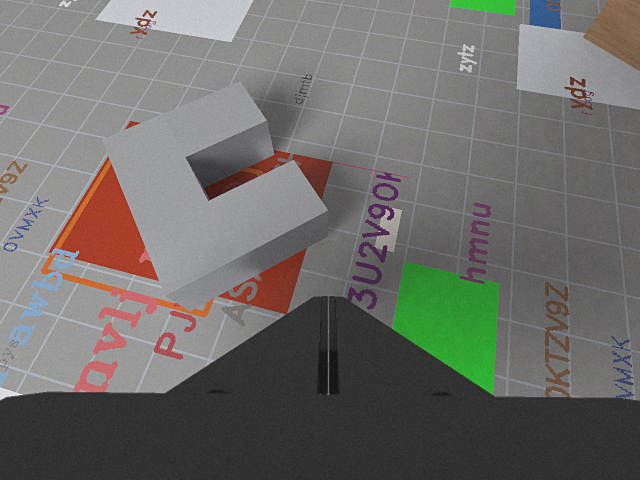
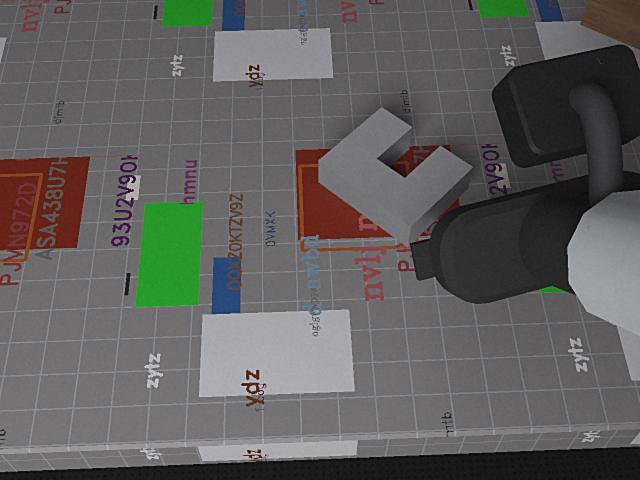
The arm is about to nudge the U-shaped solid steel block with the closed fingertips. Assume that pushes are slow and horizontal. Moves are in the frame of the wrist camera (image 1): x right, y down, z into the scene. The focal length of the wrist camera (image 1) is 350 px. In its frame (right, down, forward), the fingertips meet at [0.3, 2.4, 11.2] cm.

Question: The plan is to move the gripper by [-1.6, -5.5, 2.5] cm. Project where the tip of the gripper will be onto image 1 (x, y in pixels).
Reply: [285, 159]

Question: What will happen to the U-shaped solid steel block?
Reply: It slides, and turns counterclockwise by about 35° (seen from above).

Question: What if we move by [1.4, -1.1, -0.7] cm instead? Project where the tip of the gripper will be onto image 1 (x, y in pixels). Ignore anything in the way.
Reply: [376, 281]
